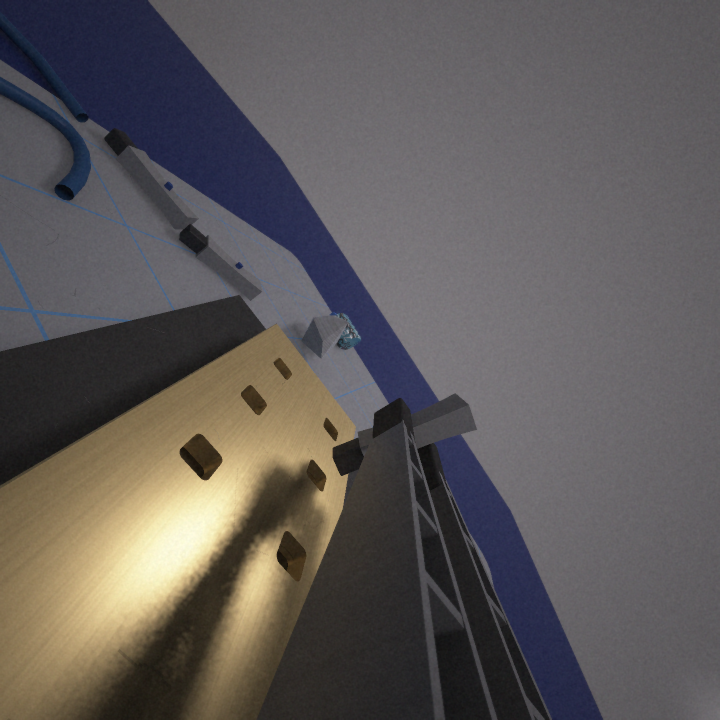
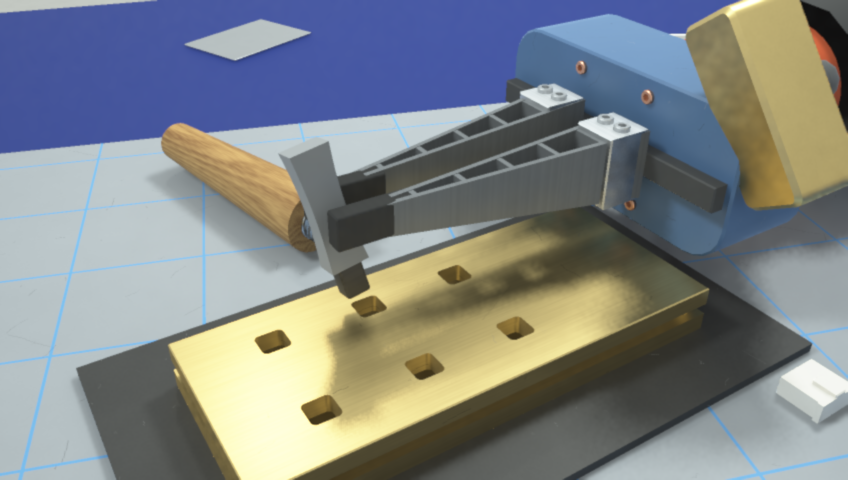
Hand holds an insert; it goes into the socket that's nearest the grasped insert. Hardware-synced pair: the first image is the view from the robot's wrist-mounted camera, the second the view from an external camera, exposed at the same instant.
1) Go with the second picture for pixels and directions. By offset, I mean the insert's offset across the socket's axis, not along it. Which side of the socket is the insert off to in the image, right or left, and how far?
Left, 4.1 mm
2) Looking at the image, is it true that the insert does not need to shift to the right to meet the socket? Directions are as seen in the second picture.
No
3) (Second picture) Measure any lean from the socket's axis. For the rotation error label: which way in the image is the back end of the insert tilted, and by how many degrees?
Left, 15°
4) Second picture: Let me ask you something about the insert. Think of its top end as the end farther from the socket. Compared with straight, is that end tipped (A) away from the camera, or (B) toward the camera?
A
